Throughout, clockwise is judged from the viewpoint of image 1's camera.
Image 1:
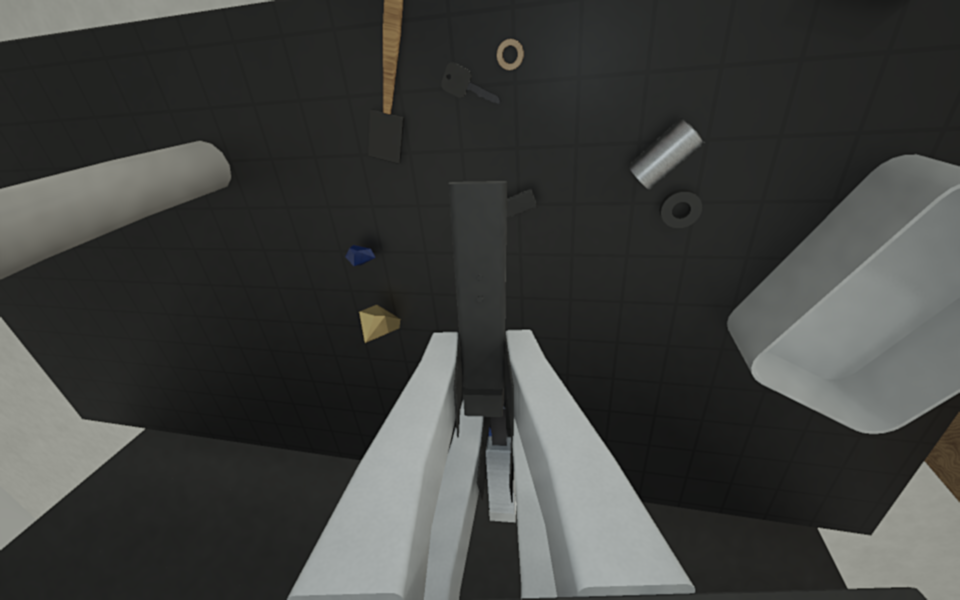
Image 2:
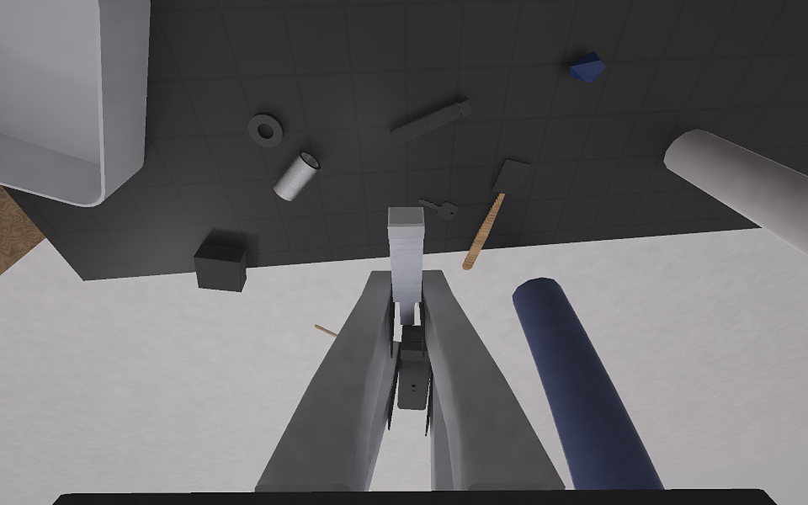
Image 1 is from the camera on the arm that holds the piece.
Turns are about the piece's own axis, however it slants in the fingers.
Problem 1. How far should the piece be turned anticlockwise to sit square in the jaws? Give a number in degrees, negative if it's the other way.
+5
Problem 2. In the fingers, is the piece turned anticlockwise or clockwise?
Clockwise
